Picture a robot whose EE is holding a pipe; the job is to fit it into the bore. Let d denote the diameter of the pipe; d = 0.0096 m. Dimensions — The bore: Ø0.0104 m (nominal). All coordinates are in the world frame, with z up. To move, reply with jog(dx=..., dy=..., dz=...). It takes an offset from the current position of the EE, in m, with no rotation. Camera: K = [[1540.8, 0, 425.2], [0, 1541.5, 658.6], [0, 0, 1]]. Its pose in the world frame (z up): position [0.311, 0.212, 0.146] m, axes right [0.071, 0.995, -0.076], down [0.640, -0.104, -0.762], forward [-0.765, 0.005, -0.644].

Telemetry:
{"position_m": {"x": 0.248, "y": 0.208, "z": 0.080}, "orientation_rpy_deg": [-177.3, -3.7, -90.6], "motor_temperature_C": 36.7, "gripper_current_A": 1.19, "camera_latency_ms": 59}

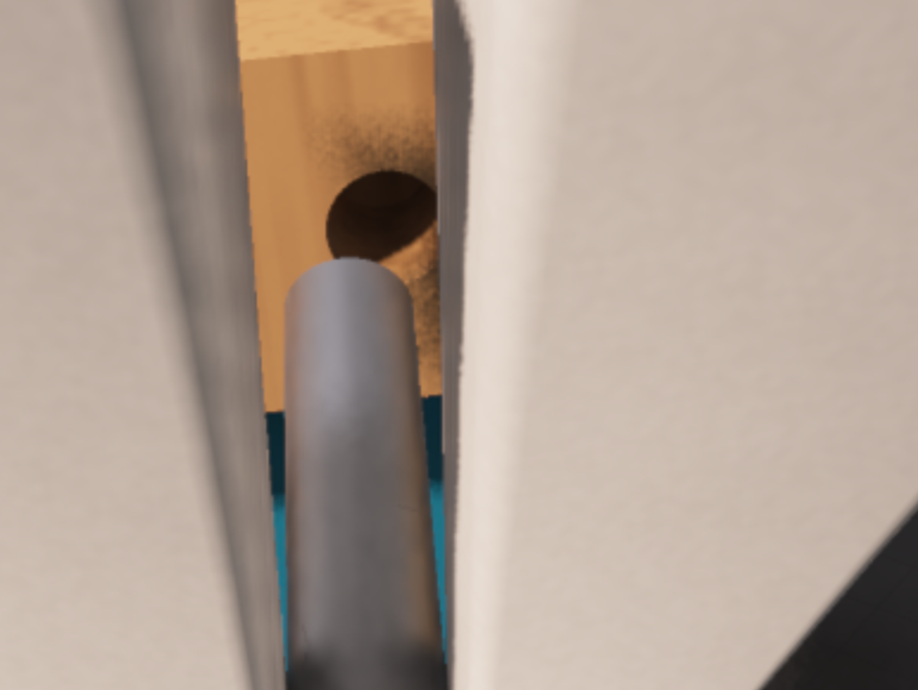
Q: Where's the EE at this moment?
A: {"x": 0.248, "y": 0.208, "z": 0.080}
